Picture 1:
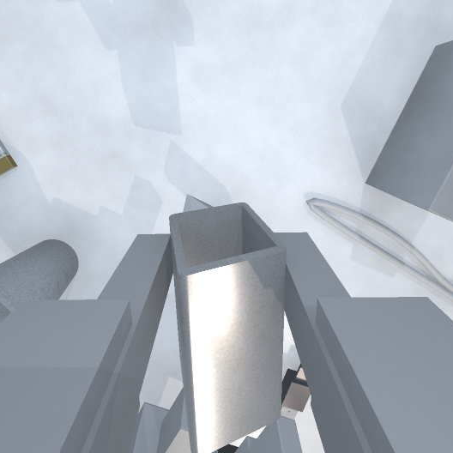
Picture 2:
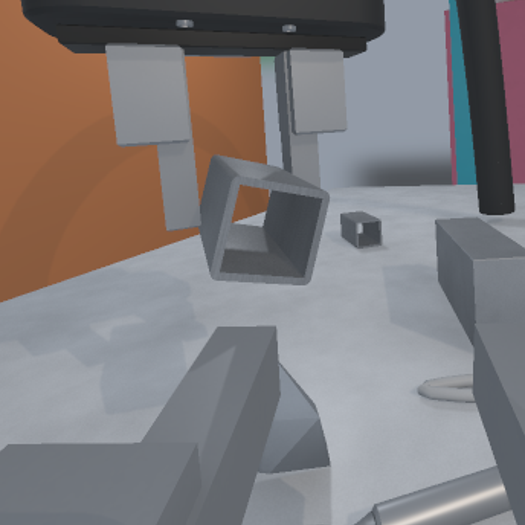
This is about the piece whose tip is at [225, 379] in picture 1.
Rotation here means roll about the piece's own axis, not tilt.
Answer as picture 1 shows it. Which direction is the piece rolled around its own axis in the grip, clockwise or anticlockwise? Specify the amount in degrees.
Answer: anticlockwise, 17°
